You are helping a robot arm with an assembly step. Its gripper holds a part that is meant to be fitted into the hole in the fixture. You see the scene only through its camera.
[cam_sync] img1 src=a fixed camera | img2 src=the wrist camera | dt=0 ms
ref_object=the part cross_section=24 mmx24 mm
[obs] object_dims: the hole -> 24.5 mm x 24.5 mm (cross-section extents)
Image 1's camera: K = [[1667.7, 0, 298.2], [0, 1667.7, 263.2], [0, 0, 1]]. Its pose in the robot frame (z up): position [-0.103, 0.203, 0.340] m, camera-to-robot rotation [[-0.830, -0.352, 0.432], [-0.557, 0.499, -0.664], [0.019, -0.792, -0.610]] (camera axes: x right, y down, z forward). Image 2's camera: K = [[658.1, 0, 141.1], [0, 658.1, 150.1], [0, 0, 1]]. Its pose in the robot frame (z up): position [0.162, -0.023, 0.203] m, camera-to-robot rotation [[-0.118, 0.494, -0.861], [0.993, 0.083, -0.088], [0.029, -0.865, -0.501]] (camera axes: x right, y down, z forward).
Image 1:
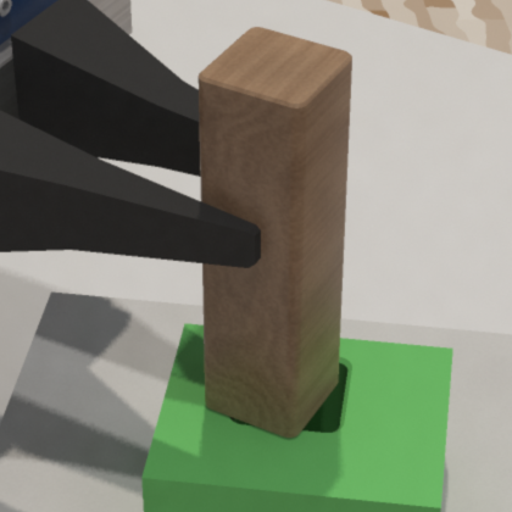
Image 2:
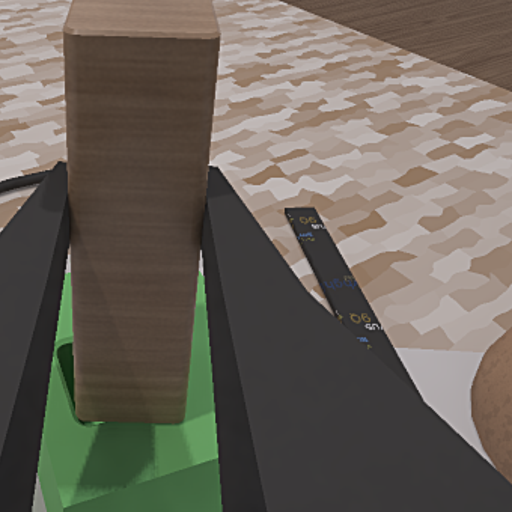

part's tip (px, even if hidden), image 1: (272, 393)
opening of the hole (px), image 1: (291, 389)
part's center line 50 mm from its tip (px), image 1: (274, 218)
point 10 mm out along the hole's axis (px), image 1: (292, 357)
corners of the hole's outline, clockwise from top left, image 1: (246, 350), (349, 360), (338, 431), (230, 420)
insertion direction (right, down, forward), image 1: [-0.02, 0.79, 0.61]
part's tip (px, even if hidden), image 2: (131, 379)
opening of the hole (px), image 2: (117, 368)
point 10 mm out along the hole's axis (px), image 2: (117, 337)
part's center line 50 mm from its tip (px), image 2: (136, 199)
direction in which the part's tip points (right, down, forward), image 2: [-0.03, 0.87, 0.50]
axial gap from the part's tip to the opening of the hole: 0 mm
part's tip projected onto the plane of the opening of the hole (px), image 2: (131, 379)
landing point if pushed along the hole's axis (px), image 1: (272, 394)
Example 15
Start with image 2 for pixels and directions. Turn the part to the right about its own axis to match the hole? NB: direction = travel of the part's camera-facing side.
yes
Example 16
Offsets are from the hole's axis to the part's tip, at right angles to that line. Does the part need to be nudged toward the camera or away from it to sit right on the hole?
Away from it
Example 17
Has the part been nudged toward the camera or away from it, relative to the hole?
Toward it
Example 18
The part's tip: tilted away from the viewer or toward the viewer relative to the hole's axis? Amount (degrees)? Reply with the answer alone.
0°
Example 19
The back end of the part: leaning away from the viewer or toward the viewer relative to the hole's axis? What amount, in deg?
0°
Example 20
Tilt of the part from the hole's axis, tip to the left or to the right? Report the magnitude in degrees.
0°
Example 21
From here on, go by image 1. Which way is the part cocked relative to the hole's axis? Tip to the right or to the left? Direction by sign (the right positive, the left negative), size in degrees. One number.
0
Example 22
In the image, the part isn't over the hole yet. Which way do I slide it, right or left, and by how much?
Right, 4 mm
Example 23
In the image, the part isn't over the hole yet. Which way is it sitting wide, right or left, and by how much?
Left, 4 mm
